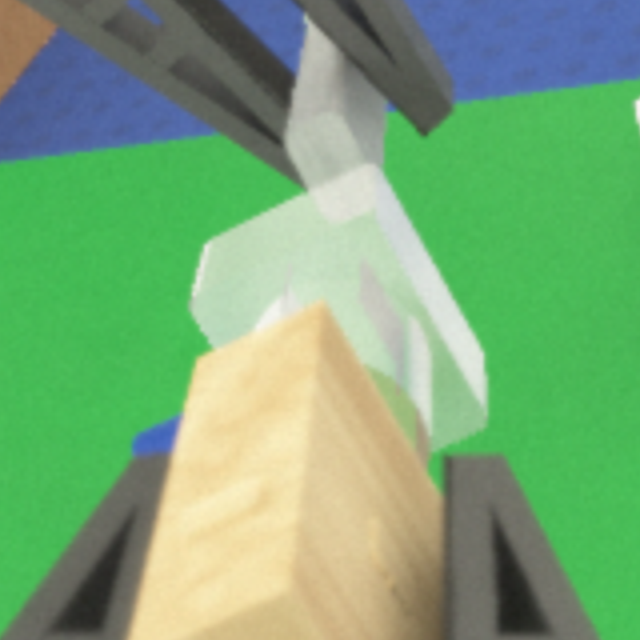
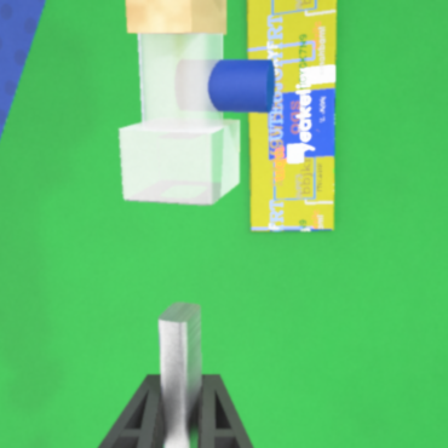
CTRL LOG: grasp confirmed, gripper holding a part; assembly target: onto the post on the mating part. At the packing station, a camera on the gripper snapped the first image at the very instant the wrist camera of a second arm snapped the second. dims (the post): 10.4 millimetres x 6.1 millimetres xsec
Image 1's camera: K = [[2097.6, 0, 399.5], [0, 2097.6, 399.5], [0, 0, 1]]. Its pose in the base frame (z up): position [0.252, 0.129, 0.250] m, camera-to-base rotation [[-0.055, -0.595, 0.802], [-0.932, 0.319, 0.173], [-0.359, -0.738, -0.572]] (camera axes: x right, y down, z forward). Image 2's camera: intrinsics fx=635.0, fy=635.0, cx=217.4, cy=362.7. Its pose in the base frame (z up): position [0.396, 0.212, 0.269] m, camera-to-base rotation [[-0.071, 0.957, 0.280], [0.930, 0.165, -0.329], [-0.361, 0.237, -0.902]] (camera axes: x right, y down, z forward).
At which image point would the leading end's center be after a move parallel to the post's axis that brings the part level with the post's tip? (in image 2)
(186, 304)
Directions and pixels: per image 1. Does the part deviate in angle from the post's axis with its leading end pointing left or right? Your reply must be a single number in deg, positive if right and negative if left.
0
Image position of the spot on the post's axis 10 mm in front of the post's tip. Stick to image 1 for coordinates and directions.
(328, 206)
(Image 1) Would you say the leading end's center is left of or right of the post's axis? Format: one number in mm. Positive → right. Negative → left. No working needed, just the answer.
+2.4
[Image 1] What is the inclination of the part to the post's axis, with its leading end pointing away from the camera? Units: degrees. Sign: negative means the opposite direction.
0
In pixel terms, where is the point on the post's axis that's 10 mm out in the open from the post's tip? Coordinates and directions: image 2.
(178, 263)
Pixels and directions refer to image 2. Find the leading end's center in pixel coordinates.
(184, 191)
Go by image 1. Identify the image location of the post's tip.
(333, 168)
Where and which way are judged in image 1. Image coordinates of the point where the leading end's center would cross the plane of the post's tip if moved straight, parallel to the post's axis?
(354, 208)
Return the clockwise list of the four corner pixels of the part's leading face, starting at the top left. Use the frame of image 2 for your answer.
(121, 200), (161, 179), (240, 183), (212, 206)
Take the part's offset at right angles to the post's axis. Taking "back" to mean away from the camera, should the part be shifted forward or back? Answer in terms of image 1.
forward
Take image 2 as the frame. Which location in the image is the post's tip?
(179, 312)
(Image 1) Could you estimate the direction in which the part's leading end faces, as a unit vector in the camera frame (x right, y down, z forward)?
[0.02, -0.44, 0.90]
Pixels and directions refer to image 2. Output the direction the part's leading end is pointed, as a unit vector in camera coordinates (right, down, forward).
[0.00, 0.89, 0.45]
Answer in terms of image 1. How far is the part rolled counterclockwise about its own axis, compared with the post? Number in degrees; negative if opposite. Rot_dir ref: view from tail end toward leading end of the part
+2
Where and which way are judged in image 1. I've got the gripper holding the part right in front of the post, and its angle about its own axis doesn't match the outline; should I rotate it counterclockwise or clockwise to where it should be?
Rotate it 2° clockwise.
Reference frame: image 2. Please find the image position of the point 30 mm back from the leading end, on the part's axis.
(180, 8)
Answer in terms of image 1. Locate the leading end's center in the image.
(345, 304)
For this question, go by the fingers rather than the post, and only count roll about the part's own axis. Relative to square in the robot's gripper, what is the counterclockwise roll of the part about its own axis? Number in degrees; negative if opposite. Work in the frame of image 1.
+28
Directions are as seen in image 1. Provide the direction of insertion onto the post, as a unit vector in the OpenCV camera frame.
[0.02, -0.44, 0.90]
